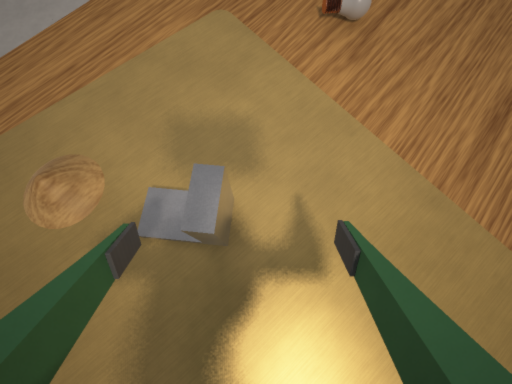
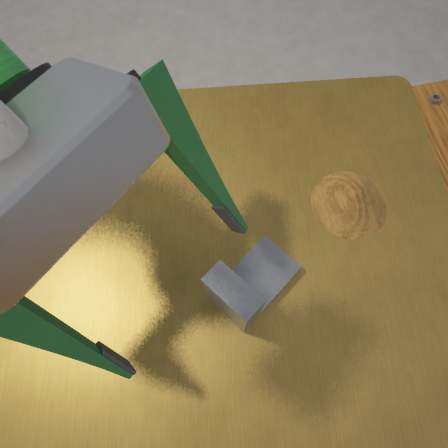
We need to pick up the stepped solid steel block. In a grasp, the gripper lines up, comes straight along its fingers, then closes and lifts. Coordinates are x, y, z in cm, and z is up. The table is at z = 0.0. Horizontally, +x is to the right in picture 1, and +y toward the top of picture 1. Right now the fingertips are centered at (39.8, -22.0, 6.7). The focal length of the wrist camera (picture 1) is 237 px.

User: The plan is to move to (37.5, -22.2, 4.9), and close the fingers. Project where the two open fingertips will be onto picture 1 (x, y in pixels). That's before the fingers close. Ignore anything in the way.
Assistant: (115, 241) and (289, 239)

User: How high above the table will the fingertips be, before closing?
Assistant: 4.9 cm

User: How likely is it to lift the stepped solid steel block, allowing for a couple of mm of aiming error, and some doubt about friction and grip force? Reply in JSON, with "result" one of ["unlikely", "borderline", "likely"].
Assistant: {"result": "likely"}
